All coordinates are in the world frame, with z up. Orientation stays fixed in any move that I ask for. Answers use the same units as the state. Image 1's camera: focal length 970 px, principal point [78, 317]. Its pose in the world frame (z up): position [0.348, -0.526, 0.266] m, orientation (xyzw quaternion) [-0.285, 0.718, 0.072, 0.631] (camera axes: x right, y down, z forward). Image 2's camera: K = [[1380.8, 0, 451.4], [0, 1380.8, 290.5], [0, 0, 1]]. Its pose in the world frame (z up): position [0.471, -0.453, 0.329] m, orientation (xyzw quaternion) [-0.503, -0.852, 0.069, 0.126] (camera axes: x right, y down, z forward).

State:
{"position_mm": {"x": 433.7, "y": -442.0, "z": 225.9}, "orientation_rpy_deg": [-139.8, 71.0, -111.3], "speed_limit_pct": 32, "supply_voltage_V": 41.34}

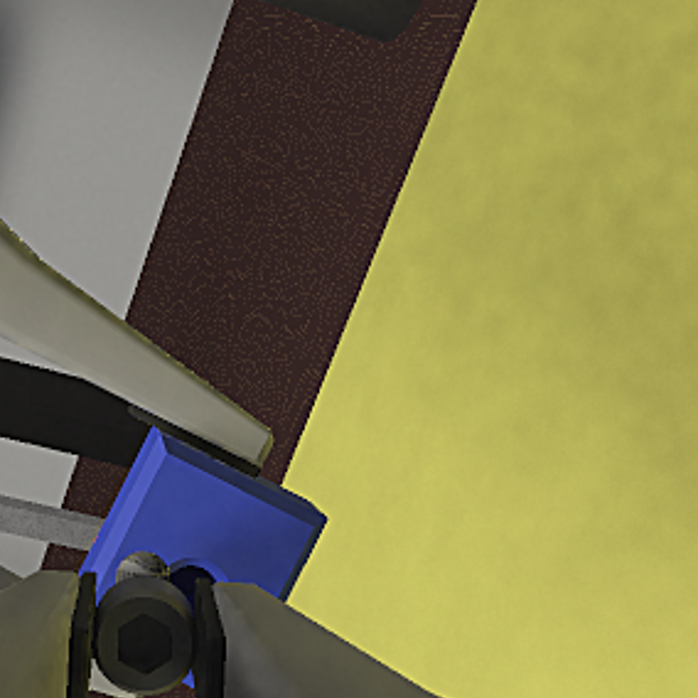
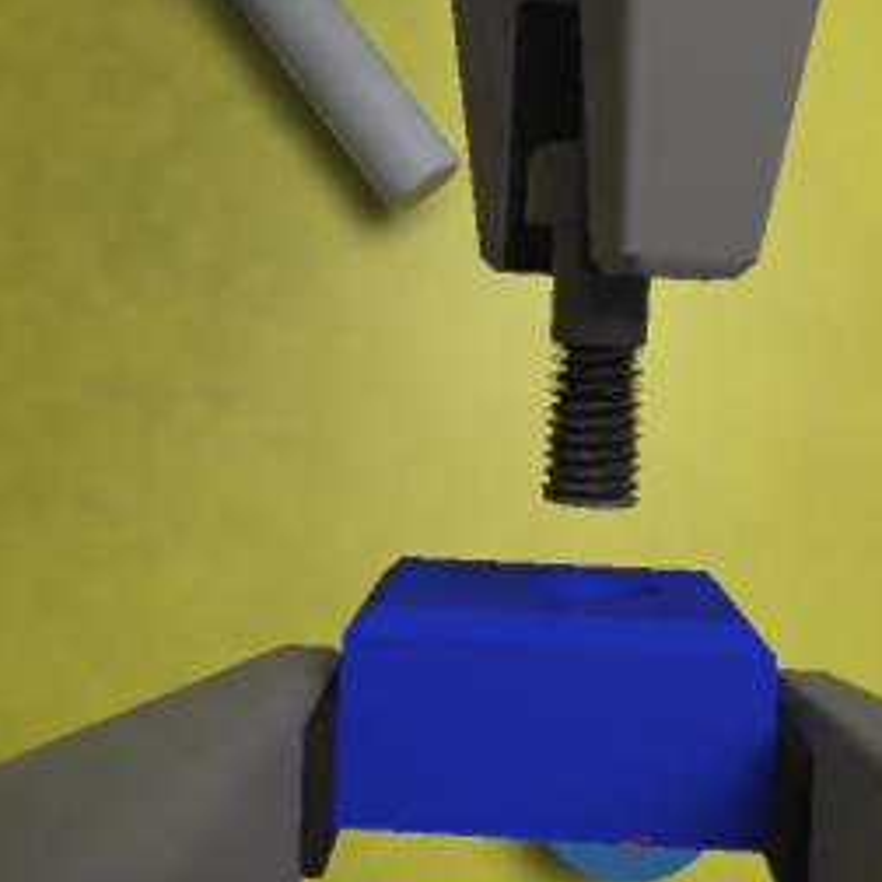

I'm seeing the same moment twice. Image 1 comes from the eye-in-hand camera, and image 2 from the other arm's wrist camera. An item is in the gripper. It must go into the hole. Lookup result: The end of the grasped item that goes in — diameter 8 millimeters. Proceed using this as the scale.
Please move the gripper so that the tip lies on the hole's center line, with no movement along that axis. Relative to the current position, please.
{"x": -3.0, "y": 1.6, "z": -8.7}
